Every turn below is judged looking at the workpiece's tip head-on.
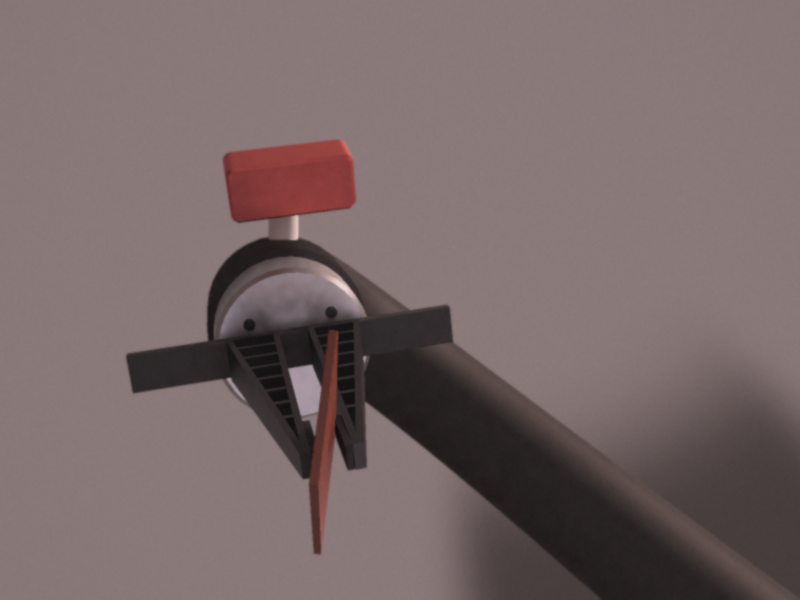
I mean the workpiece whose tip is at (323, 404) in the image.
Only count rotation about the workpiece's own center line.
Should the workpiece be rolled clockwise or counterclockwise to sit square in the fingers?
counterclockwise
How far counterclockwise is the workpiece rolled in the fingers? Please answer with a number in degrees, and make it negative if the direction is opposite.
-17
